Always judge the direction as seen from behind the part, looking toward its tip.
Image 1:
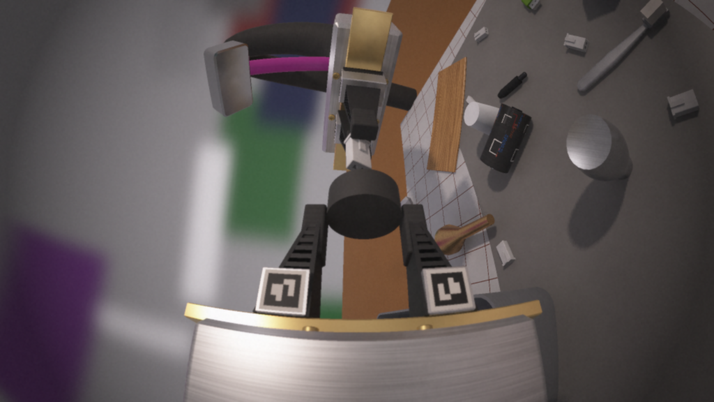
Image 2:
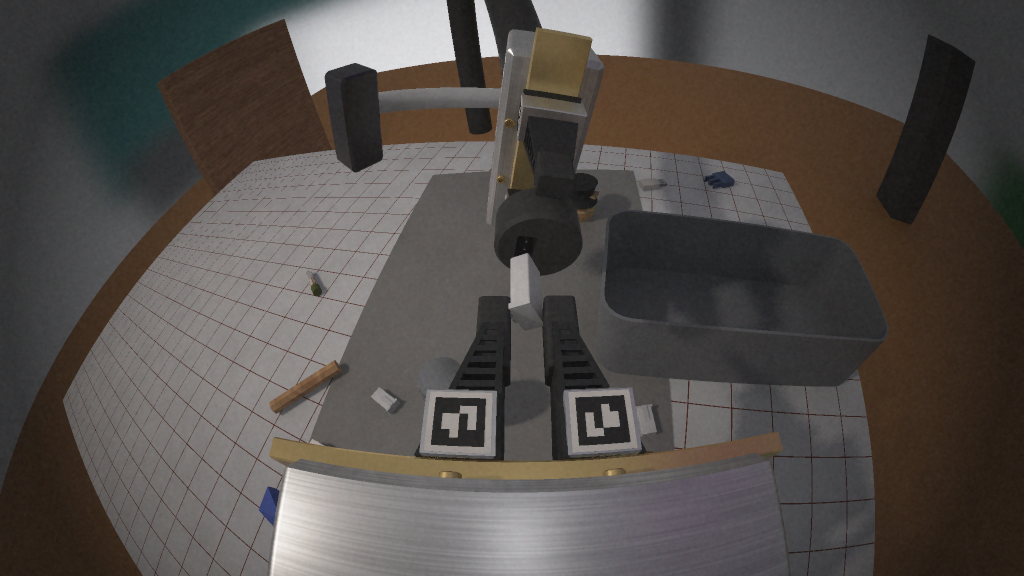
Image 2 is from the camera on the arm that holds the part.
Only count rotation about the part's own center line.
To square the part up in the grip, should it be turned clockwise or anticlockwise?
Clockwise

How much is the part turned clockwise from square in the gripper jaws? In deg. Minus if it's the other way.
-24
